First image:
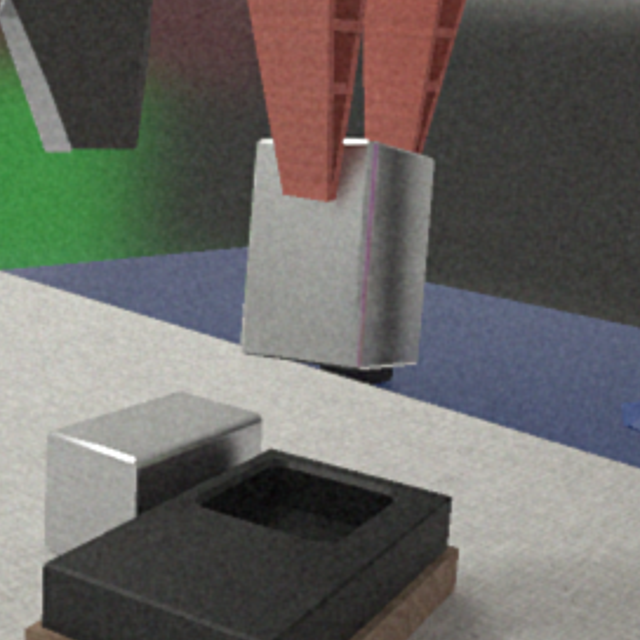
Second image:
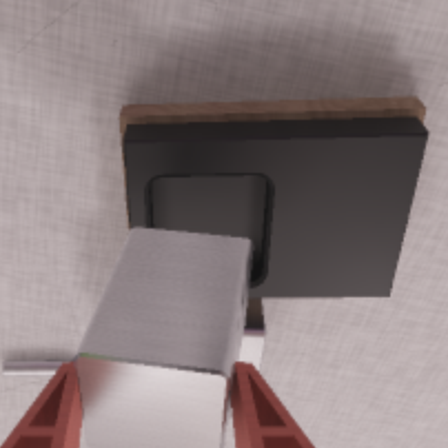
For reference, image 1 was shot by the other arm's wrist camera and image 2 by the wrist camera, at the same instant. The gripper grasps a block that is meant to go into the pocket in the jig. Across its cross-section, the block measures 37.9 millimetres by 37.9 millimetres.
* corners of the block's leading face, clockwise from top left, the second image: (131, 227), (251, 239), (241, 334), (135, 321)
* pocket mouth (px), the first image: (299, 496)
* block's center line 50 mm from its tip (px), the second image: (157, 394)
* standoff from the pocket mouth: 0.0395 m
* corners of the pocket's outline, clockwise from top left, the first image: (193, 501), (275, 458), (399, 492), (329, 543)
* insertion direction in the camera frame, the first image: [-0.07, 0.98, 0.17]

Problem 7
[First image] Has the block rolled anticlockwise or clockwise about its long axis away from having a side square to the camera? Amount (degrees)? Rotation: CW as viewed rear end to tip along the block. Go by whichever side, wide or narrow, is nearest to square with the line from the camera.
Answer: clockwise, 30 deg
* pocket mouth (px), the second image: (208, 235)

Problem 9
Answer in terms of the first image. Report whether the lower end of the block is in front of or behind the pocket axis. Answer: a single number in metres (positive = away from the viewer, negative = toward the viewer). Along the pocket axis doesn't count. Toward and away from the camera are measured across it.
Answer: 0.0040

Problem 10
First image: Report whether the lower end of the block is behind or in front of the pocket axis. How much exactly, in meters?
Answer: behind, 0.0040 m

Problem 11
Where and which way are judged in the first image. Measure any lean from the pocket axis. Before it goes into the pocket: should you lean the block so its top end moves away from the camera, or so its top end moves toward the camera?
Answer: toward
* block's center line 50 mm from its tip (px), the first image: (345, 180)

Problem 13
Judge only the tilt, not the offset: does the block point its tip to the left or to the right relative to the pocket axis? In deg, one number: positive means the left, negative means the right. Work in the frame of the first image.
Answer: 1
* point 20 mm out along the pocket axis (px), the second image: (208, 262)

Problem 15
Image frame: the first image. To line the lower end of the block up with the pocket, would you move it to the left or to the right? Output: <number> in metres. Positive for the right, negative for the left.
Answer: -0.0059

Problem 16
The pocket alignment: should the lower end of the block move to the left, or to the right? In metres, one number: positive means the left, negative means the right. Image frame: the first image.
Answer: 0.0059
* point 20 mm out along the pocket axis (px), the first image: (304, 429)

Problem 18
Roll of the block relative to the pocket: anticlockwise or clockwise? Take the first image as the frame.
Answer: clockwise
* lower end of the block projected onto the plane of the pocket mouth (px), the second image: (191, 226)
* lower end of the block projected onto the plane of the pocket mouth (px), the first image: (320, 492)
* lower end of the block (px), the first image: (330, 359)
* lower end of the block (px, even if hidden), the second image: (189, 283)

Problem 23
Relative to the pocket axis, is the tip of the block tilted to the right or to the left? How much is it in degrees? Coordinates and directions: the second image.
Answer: right, 9 deg
